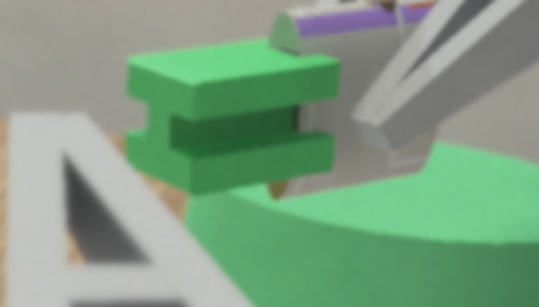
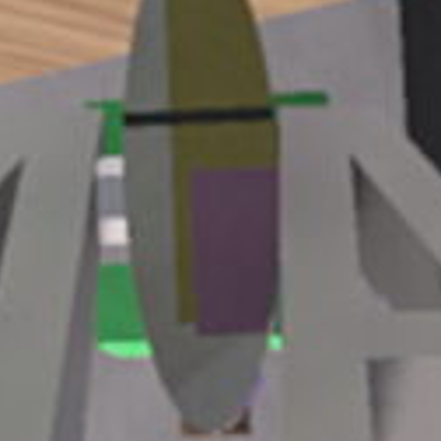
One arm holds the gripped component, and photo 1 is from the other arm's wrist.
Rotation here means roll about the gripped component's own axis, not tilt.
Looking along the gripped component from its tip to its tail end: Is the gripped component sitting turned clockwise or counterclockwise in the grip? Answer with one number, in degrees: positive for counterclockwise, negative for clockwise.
-2
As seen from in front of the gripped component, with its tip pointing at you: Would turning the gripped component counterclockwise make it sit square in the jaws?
Yes
